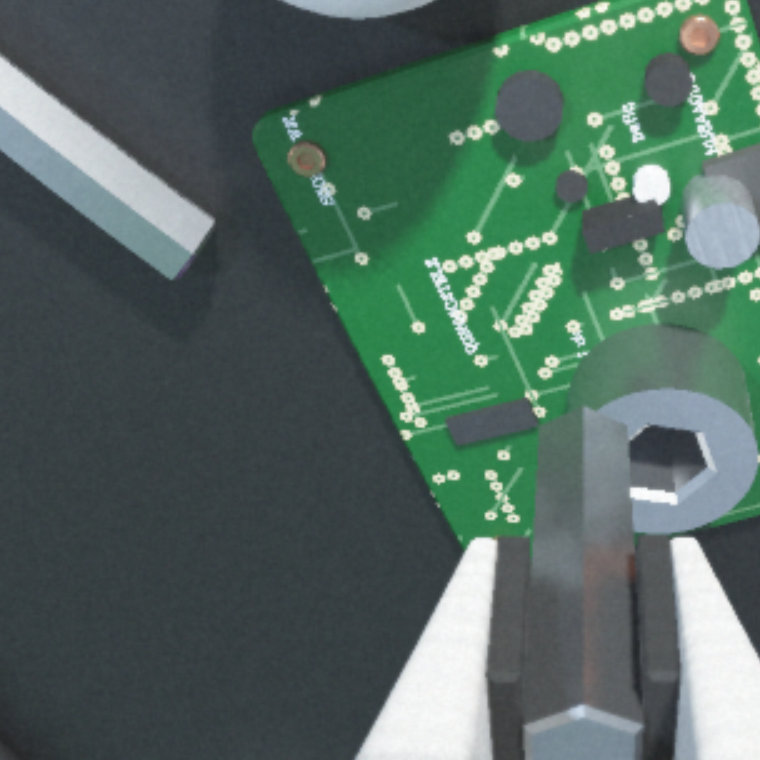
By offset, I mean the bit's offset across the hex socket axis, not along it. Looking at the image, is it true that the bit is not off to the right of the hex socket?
Yes
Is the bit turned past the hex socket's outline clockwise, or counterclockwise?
clockwise
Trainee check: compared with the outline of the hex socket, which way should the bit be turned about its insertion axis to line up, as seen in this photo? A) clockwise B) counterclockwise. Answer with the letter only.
B
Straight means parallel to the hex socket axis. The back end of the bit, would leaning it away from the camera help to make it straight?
Yes
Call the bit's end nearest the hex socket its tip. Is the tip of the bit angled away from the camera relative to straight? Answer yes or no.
yes
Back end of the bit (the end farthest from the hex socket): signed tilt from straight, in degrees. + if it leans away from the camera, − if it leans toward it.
-2°
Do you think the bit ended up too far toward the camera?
Yes
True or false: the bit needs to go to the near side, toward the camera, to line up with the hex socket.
False
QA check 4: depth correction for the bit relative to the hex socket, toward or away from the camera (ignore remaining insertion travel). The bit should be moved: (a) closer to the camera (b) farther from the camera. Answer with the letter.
b
